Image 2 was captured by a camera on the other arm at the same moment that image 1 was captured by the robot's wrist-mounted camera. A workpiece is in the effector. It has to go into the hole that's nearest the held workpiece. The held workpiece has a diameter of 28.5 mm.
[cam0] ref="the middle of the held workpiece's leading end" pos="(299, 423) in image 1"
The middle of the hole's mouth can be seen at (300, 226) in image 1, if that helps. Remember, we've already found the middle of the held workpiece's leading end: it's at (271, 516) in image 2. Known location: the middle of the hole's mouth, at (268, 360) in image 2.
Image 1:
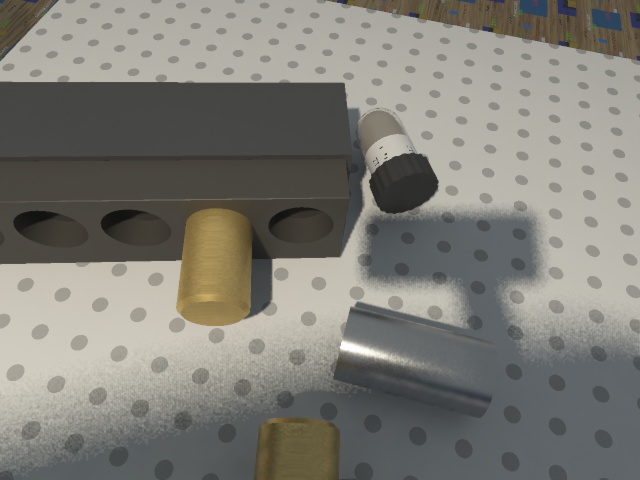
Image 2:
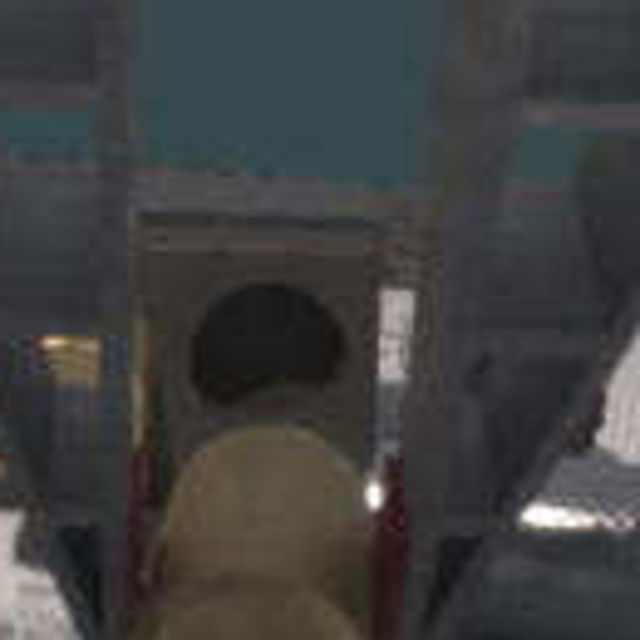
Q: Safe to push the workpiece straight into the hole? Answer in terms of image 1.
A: No. Tilt the workpiece's back end 5.3 degrees to the right and 2.6 degrees nearer to the camera, pivoting on its tip. Move the workpiece 3 mm to the right and 2 mm nearer to the camera. Then push it straight in.

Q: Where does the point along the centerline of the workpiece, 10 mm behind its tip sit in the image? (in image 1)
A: (298, 454)

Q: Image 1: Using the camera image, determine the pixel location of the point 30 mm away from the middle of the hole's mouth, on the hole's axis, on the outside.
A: (303, 287)

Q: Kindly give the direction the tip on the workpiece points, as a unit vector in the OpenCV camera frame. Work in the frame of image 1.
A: [0.04, -0.87, 0.49]

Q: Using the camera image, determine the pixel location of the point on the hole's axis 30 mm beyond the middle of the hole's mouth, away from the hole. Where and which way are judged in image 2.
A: (275, 404)

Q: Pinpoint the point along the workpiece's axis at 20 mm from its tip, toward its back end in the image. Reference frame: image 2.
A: (263, 572)

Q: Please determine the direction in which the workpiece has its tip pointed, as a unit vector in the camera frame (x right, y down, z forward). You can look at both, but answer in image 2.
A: [0.07, -0.20, 0.98]

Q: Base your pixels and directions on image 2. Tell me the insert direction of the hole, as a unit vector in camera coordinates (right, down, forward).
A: [-0.03, -0.16, 0.99]

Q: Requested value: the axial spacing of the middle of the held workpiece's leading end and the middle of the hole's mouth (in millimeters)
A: 82

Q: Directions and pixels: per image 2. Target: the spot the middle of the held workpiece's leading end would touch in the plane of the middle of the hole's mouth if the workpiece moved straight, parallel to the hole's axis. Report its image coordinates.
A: (253, 369)

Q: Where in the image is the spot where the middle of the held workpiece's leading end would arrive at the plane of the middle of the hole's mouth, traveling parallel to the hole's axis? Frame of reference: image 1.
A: (295, 228)
